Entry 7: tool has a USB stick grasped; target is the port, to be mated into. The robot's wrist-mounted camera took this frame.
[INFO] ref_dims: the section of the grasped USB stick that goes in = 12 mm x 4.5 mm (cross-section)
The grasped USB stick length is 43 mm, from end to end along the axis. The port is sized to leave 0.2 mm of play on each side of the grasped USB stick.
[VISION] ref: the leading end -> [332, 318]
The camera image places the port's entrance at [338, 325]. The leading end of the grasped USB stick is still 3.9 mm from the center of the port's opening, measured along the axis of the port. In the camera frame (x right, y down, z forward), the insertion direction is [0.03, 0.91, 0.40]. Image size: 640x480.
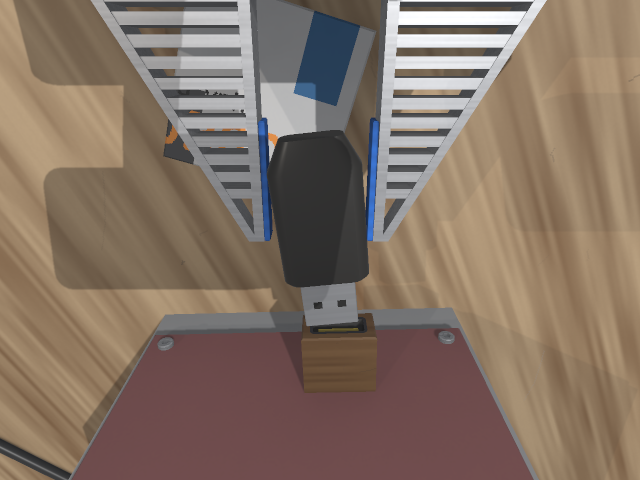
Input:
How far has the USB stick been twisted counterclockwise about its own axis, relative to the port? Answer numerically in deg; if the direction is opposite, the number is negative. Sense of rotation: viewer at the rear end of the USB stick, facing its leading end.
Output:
0
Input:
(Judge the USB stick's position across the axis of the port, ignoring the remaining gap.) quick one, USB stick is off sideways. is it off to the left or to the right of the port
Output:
to the left
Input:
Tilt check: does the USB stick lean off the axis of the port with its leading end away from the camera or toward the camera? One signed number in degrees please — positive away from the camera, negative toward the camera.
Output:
2
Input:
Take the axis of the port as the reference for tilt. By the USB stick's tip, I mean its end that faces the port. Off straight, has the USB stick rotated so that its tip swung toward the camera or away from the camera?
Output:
Away from the camera
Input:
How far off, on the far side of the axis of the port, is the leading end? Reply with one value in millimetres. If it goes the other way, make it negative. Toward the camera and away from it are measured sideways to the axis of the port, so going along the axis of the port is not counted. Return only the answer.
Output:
-2.5
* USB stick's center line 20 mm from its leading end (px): [323, 243]
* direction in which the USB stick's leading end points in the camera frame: [0.11, 0.89, 0.43]
